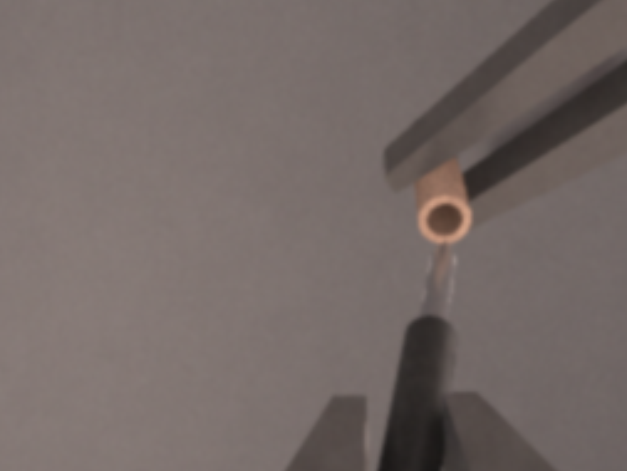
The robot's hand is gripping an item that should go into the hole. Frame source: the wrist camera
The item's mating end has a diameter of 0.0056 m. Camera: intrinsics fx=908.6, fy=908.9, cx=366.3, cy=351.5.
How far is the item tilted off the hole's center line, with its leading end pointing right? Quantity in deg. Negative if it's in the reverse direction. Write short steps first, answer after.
Leading end at (445, 241)
50 mm back along its center line: (425, 369)
If it were straight, that would be at (468, 372)
The difference has a component of 41.2 px left
At about 5.58 px/mm, that's 41.2 / 5.58 = 7.4 mm
Its back end leans asin(7.4 / 50) = 9° that way, so its leading end points right
So: 9
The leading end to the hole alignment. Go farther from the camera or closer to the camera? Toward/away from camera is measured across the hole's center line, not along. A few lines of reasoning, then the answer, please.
Leading end at (445, 241), hole at (444, 220)
Gap along the axis ≈ 1.5 mm
Pushed straight in, it lands at (445, 238)
Its miss has a component of 18.0 px farther from the camera
Scale that way ≈ 3.96 px/mm
Offset = 18.0 / 3.96 = 4.5 mm
So: closer
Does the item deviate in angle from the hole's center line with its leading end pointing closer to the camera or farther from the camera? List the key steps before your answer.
Leading end at (445, 241)
50 mm back along its center line: (425, 369)
If it were straight, that would be at (468, 372)
The difference has a component of 9.0 px closer to the camera
At about 4.48 px/mm, that's 9.0 / 4.48 = 2.0 mm
Its back end leans asin(2.0 / 50) = 2° that way, so its leading end points farther from the camera
So: farther
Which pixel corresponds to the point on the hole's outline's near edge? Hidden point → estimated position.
(442, 203)
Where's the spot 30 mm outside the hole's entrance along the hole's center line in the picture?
(457, 289)
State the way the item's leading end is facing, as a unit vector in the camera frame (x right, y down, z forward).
[0.14, -0.56, 0.82]
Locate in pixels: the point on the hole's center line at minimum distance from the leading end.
(445, 223)
